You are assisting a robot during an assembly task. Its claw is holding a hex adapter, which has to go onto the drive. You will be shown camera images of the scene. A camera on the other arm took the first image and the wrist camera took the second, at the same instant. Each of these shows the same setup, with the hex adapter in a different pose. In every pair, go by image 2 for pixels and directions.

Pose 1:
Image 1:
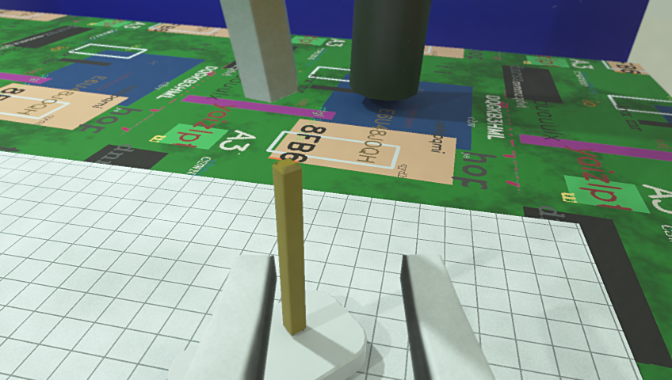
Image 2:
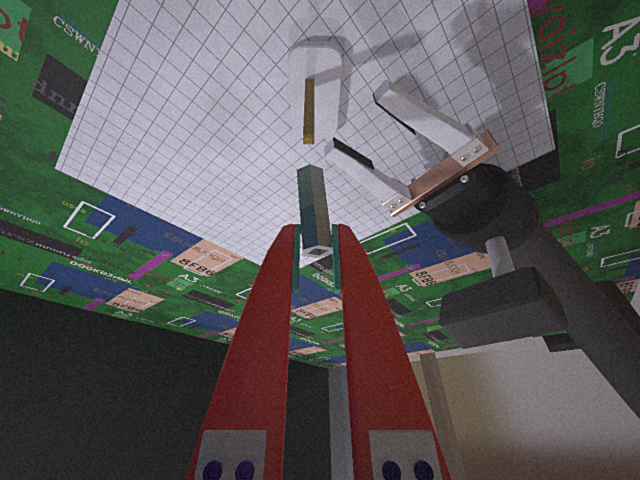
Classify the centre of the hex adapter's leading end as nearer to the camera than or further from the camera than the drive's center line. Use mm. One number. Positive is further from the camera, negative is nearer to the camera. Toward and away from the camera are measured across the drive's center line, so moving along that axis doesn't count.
3.5
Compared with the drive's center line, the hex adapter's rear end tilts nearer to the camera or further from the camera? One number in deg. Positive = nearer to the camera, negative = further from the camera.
-11
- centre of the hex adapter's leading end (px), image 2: [309, 173]
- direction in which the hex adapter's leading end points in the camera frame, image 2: [-0.09, -0.90, 0.42]

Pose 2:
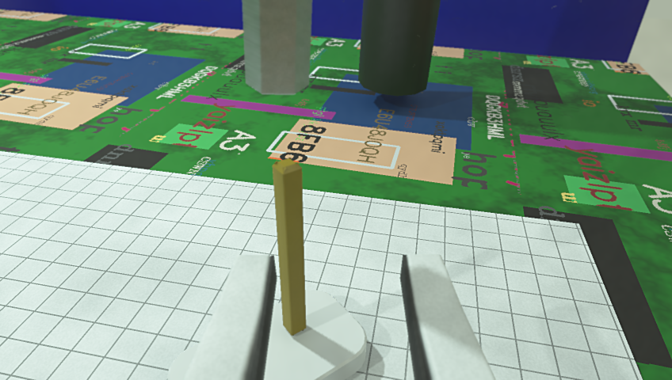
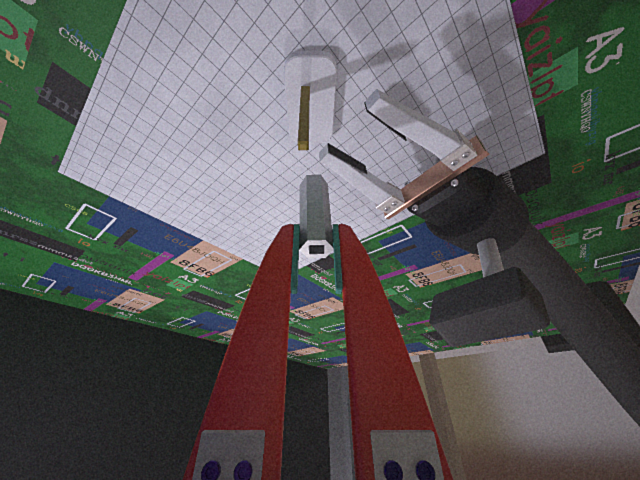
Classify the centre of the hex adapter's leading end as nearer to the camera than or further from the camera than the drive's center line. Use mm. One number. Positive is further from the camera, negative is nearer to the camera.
4.8
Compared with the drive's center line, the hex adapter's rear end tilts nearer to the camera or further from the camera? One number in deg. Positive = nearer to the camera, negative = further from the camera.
2
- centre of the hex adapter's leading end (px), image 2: [313, 184]
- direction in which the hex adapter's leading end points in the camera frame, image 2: [-0.03, -0.78, 0.62]

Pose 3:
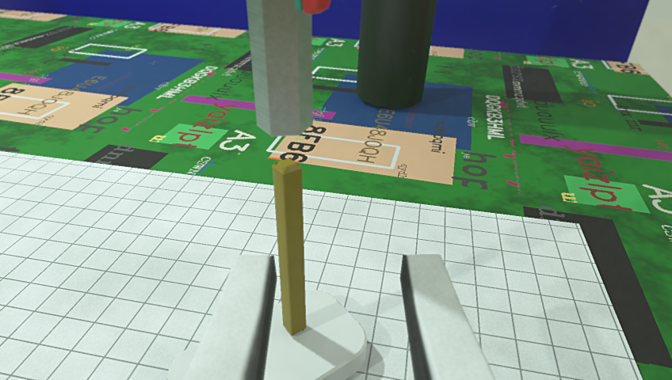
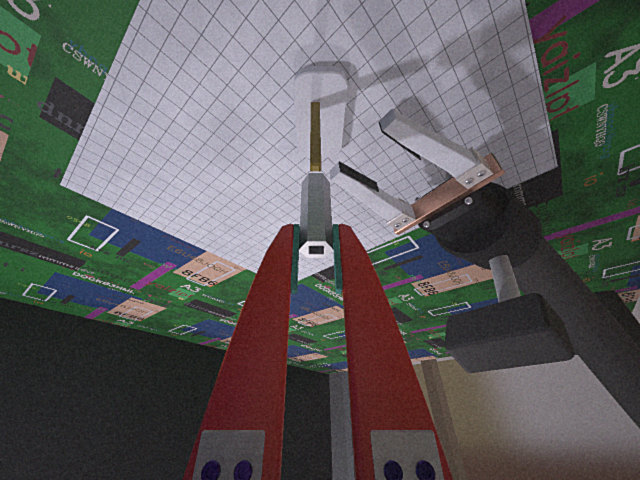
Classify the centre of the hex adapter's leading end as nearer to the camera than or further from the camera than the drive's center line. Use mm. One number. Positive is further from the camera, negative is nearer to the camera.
0.0
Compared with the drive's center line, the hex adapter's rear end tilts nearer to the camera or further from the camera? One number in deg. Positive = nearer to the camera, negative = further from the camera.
0
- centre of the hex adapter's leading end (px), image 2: [315, 182]
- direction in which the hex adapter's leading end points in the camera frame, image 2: [0.00, -0.80, 0.60]
